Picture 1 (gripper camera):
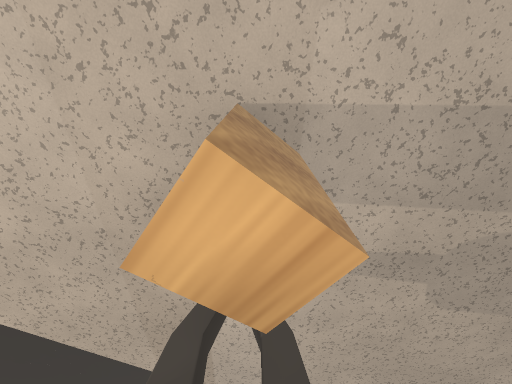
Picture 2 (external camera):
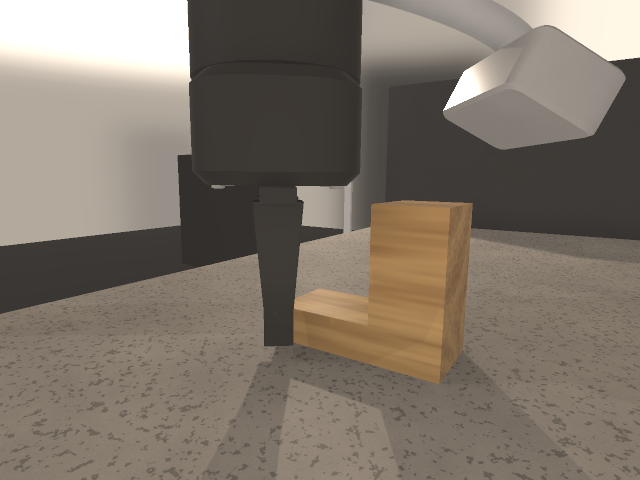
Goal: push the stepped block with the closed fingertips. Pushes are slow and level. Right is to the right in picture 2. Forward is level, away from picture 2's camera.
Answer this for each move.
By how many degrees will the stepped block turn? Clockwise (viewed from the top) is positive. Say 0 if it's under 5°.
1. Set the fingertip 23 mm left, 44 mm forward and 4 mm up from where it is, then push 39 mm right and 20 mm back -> 0
